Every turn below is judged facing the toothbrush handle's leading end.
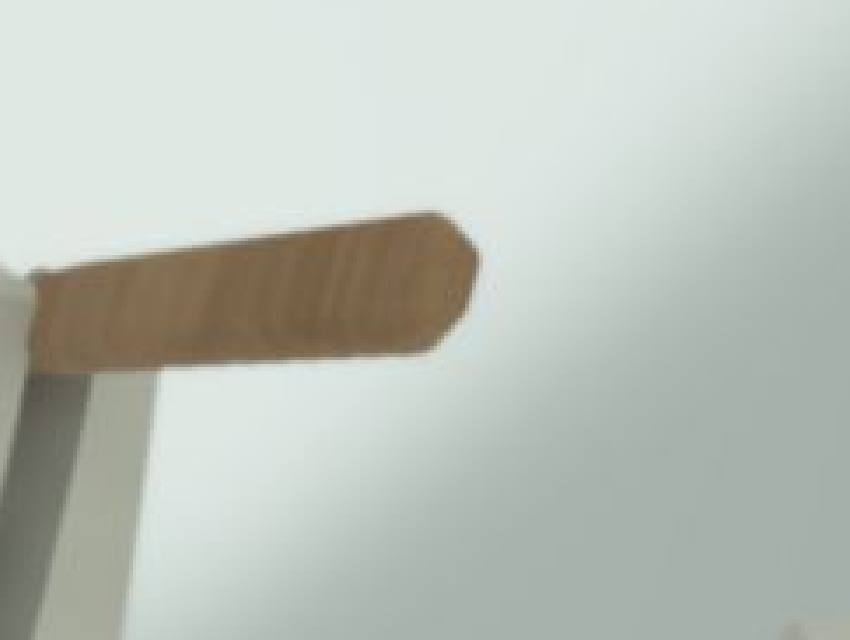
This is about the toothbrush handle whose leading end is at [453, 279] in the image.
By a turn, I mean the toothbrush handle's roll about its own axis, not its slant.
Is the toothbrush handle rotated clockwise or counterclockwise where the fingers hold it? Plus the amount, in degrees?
7.9 degrees clockwise
